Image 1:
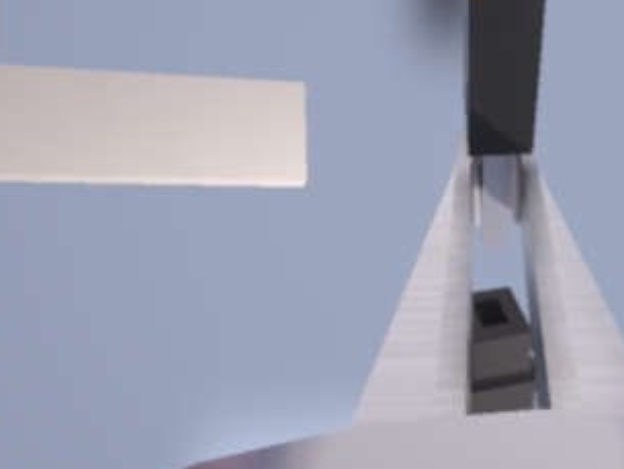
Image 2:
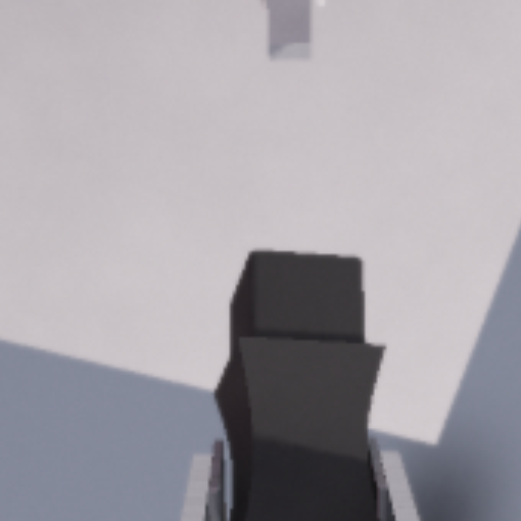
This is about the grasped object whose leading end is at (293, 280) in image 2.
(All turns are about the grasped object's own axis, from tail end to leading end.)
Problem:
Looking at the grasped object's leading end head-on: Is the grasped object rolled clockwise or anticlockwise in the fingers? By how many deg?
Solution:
Anticlockwise, 11°
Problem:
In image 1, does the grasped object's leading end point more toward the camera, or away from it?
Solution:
Toward
